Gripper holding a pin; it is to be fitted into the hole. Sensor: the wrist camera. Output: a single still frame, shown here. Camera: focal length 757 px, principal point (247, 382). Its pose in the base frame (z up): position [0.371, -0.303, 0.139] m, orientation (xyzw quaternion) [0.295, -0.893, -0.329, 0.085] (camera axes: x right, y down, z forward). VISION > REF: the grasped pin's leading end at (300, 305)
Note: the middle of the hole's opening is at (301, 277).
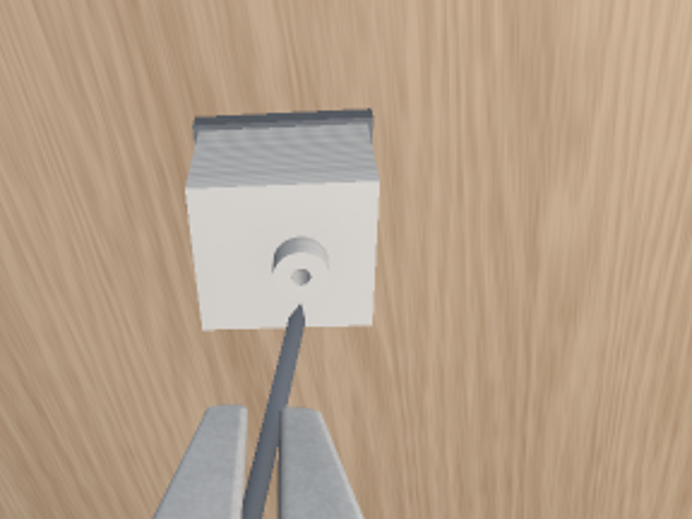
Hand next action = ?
Swing the pin's tail end 9 deg to the right, pivoting on its tip. Shift the pin 4.2 mm nearer to the camera. Then push it straight in.
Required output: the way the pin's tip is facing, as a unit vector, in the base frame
[-0.10, -0.12, -0.99]
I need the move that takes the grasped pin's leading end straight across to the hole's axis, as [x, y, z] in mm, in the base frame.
[2.6, -3.4, 0.0]
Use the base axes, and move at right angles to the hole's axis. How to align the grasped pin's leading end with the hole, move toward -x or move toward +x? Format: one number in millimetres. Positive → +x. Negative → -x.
2.6
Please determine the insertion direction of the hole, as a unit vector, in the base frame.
[0.00, 0.00, -1.00]
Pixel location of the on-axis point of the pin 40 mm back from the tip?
(257, 489)
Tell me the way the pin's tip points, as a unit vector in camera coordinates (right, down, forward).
[0.19, -0.66, 0.73]
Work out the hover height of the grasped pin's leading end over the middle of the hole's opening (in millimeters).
1.8 mm
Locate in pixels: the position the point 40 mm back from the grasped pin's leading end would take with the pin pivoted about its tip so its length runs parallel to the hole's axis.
(304, 485)
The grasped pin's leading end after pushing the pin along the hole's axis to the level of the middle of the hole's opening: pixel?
(300, 299)
